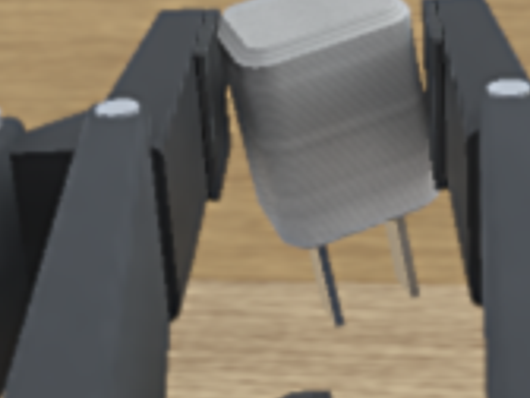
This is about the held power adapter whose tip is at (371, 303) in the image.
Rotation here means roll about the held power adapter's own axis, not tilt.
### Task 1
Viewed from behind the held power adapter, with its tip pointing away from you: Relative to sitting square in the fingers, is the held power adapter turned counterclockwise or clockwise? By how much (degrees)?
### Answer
counterclockwise, 20°

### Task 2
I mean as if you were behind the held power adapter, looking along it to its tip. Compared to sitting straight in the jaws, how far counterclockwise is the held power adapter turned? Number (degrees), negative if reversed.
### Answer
20

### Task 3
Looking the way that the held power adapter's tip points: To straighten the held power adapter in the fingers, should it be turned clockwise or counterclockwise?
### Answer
clockwise

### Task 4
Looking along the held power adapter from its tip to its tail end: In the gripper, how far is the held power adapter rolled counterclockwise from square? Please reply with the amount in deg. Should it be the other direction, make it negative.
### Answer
-20
